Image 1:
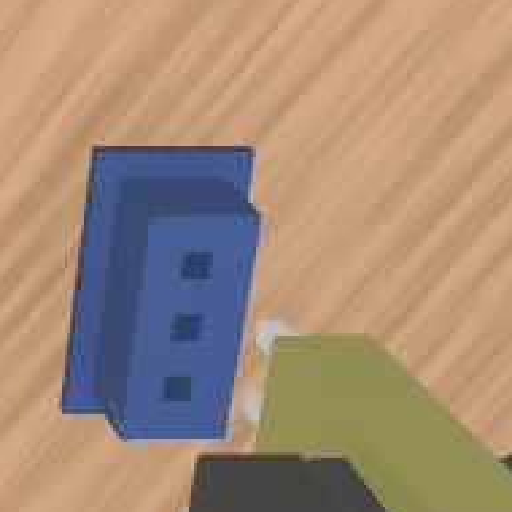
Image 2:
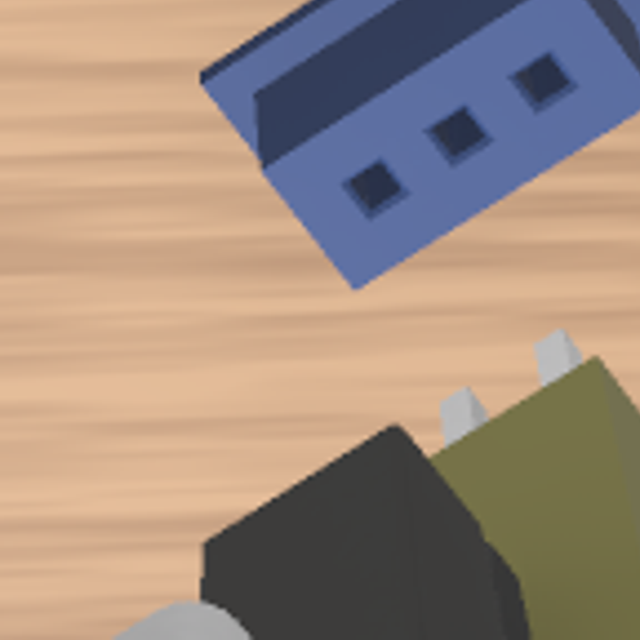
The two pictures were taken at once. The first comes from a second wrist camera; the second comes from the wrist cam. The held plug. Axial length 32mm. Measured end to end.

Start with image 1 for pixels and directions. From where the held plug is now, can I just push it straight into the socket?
Not yet. Move the held plug 1.8 mm right and 3.3 mm down in the image. Then guide it straight in.
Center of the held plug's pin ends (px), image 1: (256, 400)
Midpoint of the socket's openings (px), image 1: (189, 330)
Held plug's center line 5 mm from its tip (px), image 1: (284, 433)
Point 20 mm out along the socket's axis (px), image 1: (279, 451)
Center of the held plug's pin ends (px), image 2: (462, 406)
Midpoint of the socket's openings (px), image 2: (459, 135)
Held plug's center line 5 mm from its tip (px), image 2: (471, 469)
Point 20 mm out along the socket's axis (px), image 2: (504, 351)
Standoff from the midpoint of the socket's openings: 19.0 mm
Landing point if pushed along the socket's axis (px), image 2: (424, 196)
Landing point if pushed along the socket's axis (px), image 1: (171, 290)
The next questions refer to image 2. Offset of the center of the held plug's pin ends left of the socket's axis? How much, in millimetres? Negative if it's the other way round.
+2.3
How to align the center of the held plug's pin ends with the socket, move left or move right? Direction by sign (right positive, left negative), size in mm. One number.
+2.3
